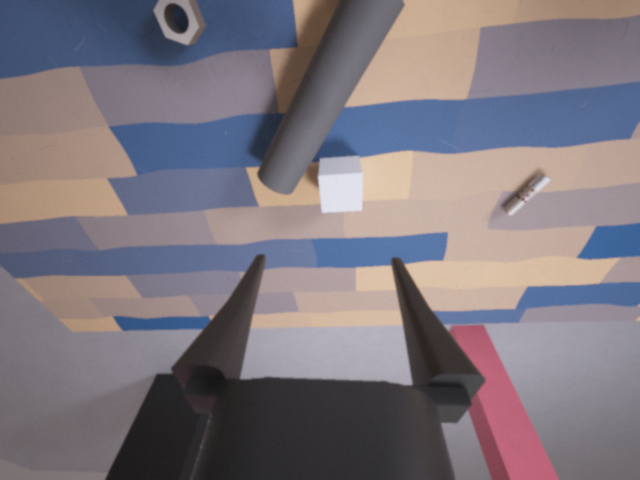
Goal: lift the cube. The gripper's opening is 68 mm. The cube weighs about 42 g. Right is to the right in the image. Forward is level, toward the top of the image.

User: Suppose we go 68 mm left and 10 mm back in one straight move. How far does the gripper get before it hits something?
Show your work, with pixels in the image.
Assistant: Path of the gripper's tip: (328, 259) to (208, 268)
Height above the table: 138 mm to 138 mm
Nothing is in the way.
Answer: All the way
